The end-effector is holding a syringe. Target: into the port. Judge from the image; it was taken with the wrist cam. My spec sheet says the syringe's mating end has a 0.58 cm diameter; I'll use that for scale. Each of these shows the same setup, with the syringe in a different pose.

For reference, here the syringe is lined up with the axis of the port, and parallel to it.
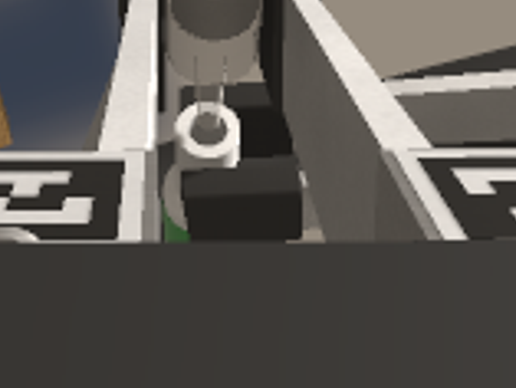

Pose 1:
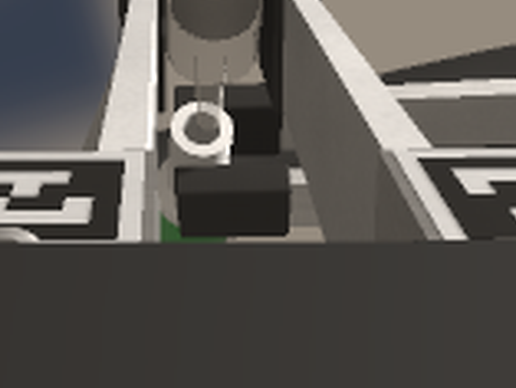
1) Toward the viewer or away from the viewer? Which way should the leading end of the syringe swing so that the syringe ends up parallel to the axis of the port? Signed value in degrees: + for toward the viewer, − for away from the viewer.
0

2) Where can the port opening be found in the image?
[201, 128]

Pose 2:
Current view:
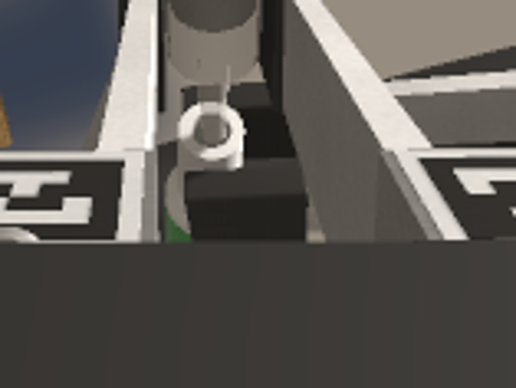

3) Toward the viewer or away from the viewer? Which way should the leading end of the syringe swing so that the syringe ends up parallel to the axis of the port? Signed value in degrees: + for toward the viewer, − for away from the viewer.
-7

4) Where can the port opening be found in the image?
[211, 130]
